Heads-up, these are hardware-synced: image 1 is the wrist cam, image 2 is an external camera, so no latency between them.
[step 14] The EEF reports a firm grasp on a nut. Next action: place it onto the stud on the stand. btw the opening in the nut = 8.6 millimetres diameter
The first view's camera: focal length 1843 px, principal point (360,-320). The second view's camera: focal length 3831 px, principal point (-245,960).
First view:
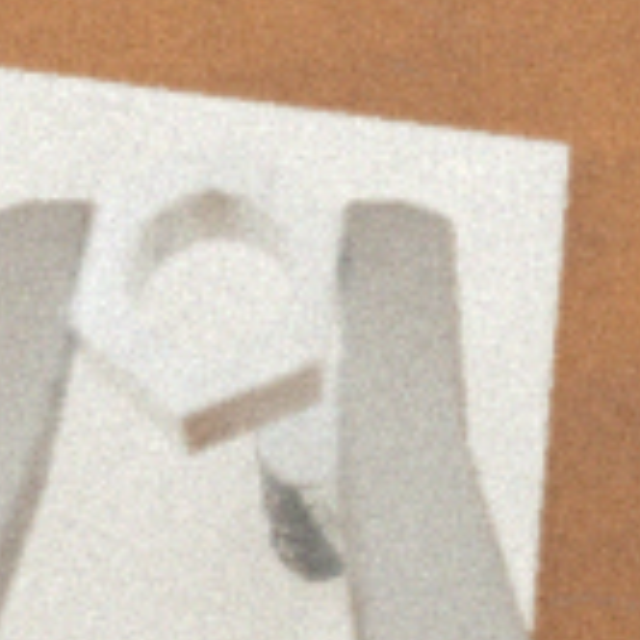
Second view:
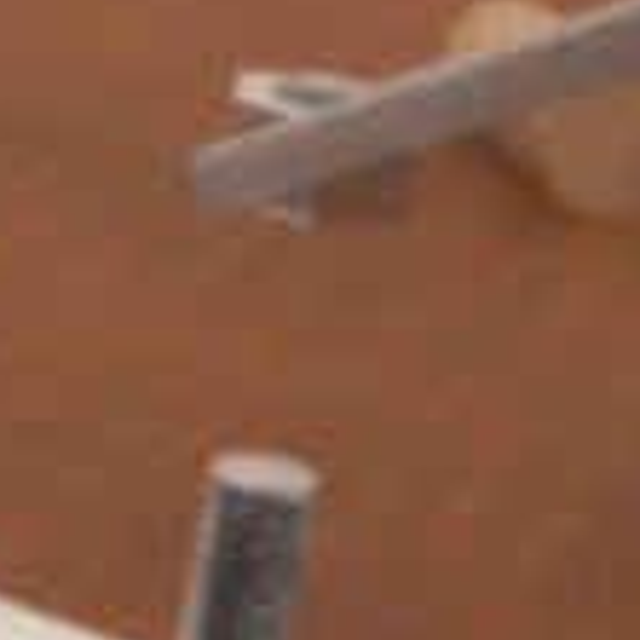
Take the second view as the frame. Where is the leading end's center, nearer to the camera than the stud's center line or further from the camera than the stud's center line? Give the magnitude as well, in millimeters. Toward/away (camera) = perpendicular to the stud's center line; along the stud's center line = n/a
nearer, 4.8 mm
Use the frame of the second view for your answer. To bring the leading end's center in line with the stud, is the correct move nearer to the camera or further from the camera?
further
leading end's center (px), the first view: (217,317)
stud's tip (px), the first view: (312,422)
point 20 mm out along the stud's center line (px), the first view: (304,303)
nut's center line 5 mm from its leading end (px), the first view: (211,282)
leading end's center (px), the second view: (312,199)
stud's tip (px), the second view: (265,471)
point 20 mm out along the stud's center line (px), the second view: (318,200)
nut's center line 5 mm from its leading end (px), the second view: (326,127)
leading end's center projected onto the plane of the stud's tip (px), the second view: (256,490)
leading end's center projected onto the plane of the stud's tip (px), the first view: (238,442)
